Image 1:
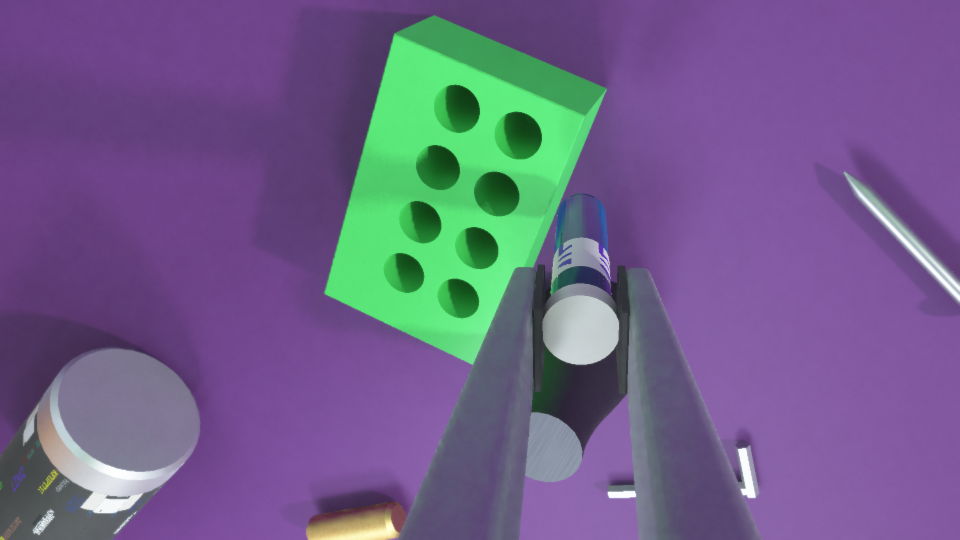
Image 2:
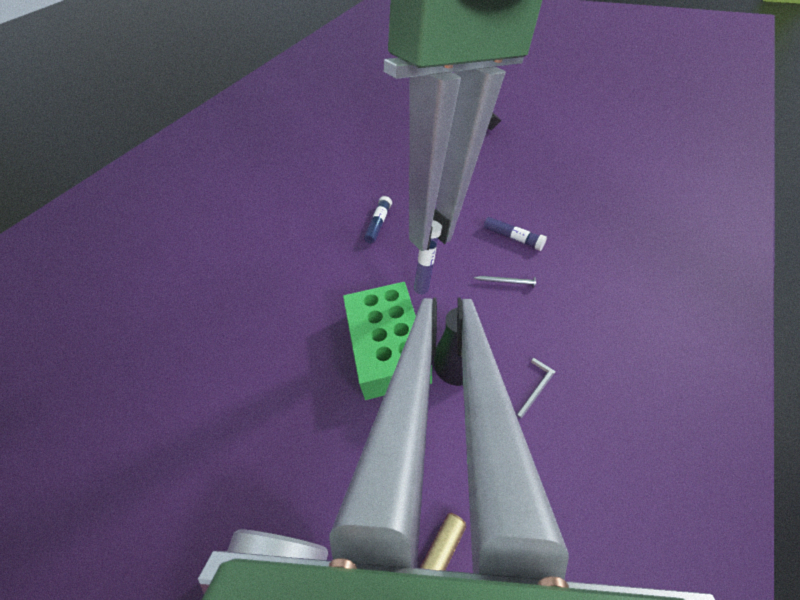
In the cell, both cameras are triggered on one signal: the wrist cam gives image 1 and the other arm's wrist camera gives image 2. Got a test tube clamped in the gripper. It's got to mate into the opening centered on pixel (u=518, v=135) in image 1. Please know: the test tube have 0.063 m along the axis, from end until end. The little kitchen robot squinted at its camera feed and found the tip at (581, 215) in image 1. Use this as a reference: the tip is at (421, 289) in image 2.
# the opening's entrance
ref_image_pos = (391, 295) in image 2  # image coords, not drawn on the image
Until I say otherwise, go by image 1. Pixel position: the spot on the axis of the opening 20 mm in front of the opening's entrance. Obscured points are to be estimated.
(495, 159)

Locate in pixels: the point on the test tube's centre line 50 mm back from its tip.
(580, 301)

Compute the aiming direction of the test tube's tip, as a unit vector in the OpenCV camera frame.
[0.11, -0.41, 0.91]

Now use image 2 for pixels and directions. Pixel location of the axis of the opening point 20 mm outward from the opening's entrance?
(389, 280)

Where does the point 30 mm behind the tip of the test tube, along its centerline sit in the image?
(425, 261)

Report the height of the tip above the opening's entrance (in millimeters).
9.9 mm

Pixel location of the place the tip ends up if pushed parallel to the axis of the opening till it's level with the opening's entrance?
(421, 297)

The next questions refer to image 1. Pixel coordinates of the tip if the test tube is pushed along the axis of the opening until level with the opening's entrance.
(589, 201)

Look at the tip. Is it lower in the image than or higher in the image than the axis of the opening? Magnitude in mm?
lower, 16.0 mm

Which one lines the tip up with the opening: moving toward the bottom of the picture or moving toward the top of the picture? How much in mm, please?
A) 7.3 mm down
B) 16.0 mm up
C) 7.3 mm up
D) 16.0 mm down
B

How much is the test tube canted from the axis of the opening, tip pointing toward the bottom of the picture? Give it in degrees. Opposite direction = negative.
2

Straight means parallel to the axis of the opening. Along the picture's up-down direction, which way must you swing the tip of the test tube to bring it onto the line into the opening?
Upward

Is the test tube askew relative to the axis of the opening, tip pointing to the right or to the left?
left

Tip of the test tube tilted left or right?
Left

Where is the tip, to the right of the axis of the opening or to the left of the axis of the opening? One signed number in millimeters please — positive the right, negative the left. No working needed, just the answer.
19.9

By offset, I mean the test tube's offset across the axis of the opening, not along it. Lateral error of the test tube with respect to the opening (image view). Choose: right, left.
Right

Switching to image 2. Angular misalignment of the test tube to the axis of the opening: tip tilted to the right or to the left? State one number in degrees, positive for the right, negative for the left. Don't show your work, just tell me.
-10

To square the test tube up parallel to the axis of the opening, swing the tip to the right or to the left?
right
